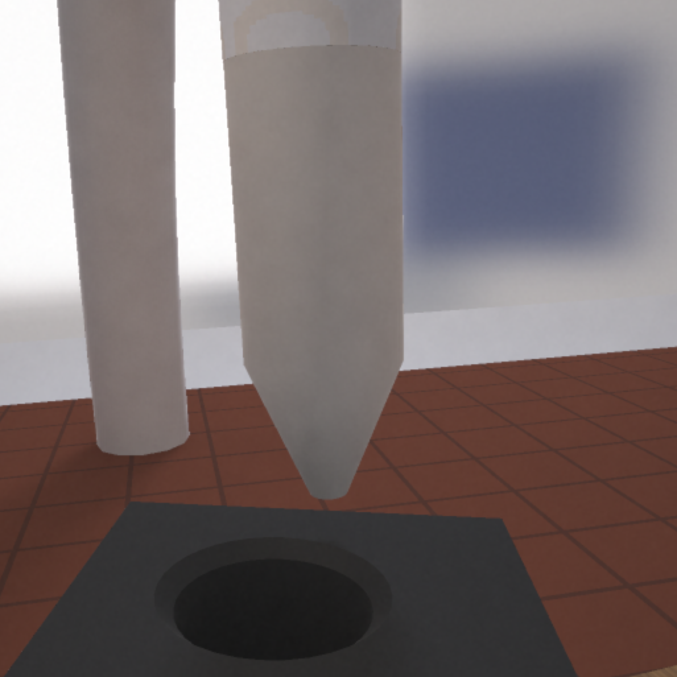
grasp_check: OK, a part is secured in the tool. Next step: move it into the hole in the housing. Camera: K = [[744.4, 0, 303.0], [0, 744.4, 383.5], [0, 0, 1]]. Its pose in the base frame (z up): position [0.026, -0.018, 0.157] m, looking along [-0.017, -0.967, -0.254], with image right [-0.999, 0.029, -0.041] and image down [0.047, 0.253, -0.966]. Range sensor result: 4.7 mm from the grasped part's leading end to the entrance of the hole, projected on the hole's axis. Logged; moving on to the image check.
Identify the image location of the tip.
(328, 491)

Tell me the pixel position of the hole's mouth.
(274, 589)

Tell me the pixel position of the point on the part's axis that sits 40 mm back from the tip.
(314, 113)

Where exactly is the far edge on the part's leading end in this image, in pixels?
(328, 483)

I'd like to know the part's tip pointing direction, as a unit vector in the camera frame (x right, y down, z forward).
[0.04, 0.96, 0.28]

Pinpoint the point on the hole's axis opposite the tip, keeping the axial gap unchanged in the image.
(274, 544)

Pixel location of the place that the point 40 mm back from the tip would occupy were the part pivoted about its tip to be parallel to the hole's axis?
(341, 114)

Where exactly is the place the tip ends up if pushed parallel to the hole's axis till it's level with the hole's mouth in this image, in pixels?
(327, 530)

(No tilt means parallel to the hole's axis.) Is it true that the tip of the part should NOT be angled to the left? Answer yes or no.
no

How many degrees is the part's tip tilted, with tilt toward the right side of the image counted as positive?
4°

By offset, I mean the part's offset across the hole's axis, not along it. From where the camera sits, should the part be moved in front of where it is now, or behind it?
in front

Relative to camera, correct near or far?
Near

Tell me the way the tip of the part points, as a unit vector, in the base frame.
[0.00, -0.02, -1.00]

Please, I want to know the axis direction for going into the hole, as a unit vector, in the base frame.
[0.06, 0.01, -1.00]

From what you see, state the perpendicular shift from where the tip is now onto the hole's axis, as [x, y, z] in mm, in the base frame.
[5.9, 13.3, 0.5]

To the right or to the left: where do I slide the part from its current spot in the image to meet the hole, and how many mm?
To the left, 5.4 mm

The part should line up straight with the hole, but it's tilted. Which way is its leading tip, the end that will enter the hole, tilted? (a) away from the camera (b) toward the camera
a

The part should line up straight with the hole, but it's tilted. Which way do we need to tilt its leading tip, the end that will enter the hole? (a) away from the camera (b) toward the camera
b

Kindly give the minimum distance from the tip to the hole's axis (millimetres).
14.5 mm
